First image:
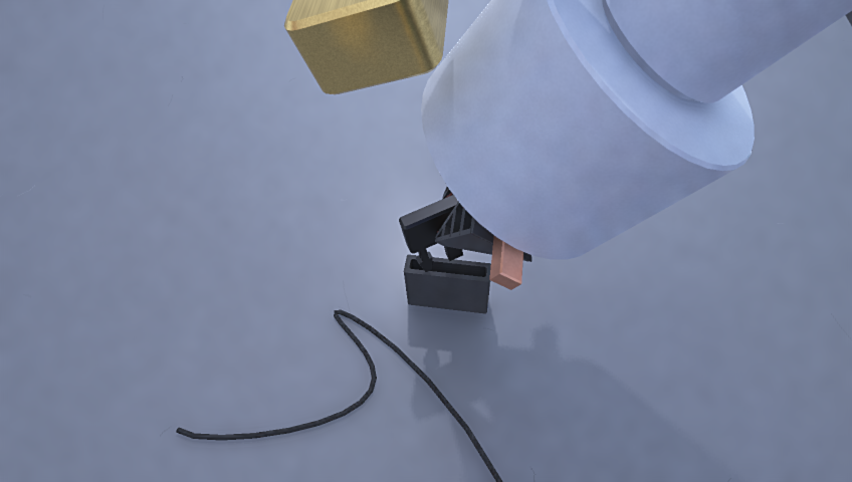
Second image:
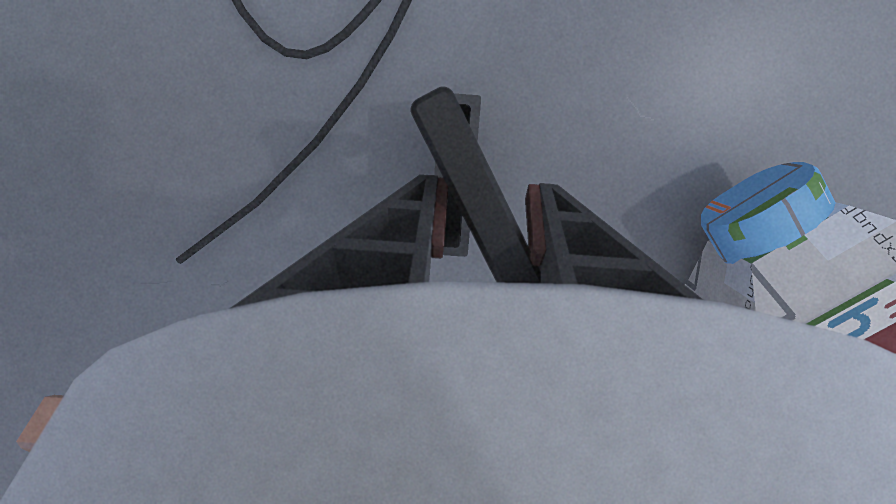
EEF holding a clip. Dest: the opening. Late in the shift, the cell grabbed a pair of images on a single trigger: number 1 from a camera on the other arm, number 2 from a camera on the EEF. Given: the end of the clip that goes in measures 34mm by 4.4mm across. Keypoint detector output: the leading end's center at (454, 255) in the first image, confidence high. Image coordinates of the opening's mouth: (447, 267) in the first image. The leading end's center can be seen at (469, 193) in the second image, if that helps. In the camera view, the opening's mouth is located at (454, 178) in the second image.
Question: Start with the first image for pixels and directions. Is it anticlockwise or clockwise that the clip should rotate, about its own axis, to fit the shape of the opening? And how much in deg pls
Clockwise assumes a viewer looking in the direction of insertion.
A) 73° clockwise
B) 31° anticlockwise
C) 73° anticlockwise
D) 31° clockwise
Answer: D
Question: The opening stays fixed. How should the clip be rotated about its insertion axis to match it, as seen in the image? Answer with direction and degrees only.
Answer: clockwise 31 degrees
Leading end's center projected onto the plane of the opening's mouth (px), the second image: (469, 190)
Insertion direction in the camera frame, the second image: [0.02, -0.29, 0.96]
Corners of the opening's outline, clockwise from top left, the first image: (410, 258), (487, 267), (486, 277), (408, 268)
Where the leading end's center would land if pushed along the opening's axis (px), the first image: (454, 261)
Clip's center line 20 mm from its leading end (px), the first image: (448, 228)
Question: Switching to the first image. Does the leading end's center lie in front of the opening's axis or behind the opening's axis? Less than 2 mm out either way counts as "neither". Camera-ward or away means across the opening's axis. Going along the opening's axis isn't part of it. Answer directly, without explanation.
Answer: Behind
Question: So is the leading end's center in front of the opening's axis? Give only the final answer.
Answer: No
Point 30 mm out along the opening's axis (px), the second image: (452, 201)
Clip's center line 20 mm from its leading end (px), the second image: (475, 197)
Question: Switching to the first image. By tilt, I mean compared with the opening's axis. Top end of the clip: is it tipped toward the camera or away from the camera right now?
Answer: away
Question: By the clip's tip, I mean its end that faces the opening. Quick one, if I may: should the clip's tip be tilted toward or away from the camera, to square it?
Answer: Away
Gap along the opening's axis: 4.8 mm
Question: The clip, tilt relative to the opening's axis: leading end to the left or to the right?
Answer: Right
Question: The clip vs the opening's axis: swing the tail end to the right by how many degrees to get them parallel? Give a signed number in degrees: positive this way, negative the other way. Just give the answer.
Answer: 8
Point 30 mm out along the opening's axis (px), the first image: (447, 228)
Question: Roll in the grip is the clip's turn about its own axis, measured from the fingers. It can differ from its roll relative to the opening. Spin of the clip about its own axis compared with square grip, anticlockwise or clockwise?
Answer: Anticlockwise
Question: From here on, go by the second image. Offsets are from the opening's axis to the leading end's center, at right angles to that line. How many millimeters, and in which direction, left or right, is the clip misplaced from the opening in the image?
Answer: 3.7 mm, right
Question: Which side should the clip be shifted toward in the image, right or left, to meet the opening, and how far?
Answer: Left, 3.7 mm
